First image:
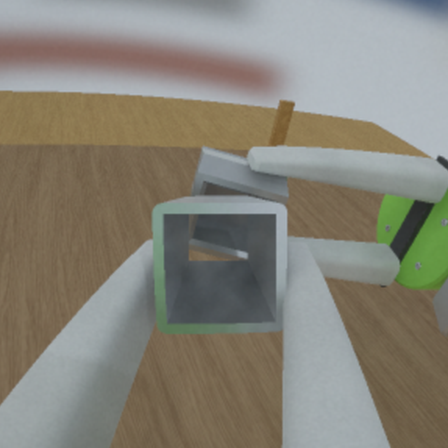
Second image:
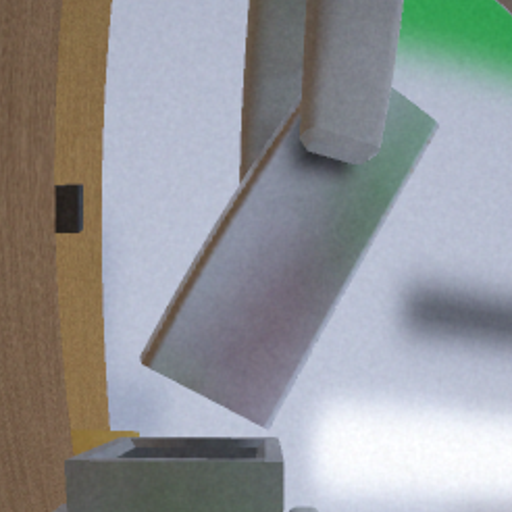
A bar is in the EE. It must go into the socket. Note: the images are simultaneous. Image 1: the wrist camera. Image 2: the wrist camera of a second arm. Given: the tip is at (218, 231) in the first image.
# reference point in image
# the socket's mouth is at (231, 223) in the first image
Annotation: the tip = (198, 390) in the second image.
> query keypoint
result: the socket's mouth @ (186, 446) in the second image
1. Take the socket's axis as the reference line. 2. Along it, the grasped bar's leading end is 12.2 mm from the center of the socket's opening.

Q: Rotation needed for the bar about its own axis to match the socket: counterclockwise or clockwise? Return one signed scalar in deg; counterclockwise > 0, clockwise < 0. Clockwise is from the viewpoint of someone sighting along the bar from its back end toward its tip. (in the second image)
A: -15.8
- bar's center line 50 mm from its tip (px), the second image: (303, 206)
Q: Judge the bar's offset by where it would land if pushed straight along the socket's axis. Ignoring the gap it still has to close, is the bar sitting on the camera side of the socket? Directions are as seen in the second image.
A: No
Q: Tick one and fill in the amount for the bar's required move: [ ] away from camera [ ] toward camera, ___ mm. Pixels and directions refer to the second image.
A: Toward camera, 5.2 mm
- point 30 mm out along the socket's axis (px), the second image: (187, 309)
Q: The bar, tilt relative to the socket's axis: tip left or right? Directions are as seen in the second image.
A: left
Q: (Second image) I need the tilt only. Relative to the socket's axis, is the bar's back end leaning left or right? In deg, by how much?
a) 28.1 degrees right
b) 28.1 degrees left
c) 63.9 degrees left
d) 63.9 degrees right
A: a
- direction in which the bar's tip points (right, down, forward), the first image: [-0.15, -0.05, 0.99]
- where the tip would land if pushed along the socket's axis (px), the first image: (220, 216)
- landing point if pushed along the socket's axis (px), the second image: (198, 443)
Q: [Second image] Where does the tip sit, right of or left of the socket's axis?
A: right
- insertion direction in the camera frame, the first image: [-0.03, -0.51, 0.86]
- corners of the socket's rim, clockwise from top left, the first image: (206, 185), (273, 204), (253, 256), (191, 240)
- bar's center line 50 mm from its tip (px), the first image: (219, 248)
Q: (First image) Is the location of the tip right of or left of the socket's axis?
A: left
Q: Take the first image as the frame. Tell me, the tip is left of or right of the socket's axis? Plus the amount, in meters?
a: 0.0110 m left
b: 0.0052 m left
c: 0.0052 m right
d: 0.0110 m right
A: b
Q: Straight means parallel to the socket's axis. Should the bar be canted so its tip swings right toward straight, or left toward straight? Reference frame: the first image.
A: Right
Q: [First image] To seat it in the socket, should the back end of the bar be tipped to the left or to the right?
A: left
